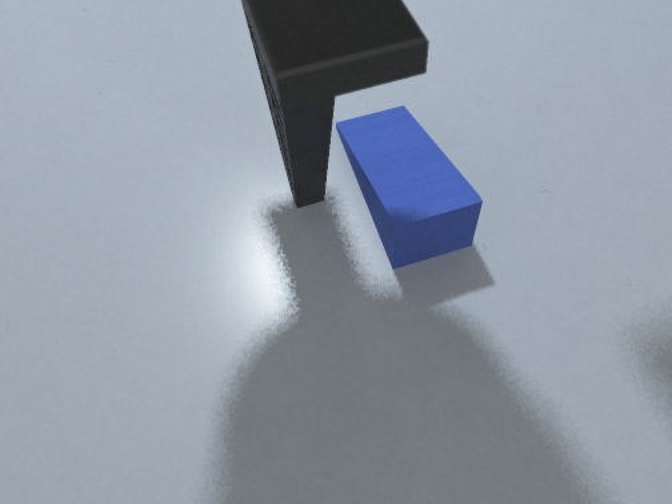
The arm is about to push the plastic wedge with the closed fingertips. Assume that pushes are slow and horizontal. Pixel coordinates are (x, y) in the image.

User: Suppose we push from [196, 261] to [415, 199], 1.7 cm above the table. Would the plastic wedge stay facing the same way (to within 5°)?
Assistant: No
